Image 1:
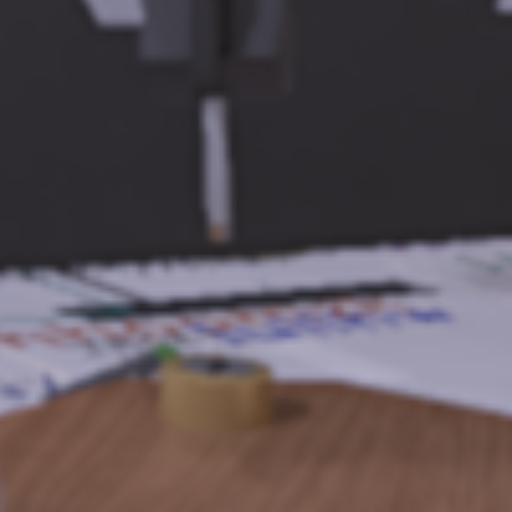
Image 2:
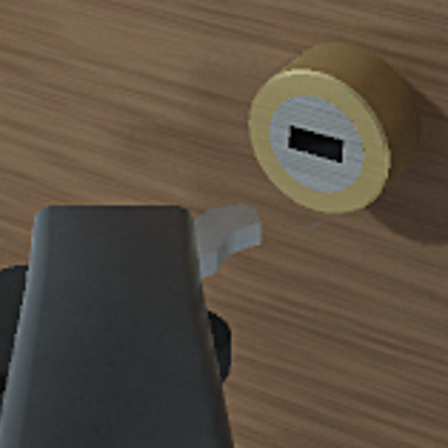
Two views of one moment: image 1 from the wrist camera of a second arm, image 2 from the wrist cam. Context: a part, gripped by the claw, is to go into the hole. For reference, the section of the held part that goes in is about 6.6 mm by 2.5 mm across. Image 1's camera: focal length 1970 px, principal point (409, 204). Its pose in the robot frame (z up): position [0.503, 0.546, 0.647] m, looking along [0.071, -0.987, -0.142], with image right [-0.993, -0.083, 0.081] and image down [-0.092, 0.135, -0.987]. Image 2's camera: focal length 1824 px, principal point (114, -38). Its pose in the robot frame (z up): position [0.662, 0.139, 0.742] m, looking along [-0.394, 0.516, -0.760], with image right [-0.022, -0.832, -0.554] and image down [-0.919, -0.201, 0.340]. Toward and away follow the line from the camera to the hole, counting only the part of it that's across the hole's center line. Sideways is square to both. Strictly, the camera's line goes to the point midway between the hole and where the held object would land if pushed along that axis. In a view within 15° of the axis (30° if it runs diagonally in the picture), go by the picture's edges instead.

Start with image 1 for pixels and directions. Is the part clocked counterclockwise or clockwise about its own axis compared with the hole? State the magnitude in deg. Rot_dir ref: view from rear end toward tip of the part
2.3 deg counterclockwise

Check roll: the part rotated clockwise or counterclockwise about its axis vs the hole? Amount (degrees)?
2.3 deg counterclockwise

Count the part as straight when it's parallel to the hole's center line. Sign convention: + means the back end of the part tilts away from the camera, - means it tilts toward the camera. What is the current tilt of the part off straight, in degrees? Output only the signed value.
+1.8

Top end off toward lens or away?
away

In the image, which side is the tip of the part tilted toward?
Right

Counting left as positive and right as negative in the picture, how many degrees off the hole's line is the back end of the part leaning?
5.6°

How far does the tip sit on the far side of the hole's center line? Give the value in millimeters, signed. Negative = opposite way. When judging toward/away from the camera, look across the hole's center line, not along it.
+3.1

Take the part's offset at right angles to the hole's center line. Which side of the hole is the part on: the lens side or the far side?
the far side
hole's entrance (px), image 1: (218, 366)
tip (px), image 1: (219, 239)
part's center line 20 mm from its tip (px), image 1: (216, 120)
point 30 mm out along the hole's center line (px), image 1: (230, 189)
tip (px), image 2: (248, 216)
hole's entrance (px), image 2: (315, 144)
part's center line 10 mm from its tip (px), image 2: (202, 251)
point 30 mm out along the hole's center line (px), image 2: (183, 260)
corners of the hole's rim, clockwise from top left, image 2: (289, 124), (343, 140), (342, 163), (288, 148)
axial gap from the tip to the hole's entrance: 21.0 mm
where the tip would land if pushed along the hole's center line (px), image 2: (337, 137)
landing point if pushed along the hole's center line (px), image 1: (211, 361)

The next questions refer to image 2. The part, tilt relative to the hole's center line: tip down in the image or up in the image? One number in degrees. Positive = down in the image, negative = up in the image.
+3.1
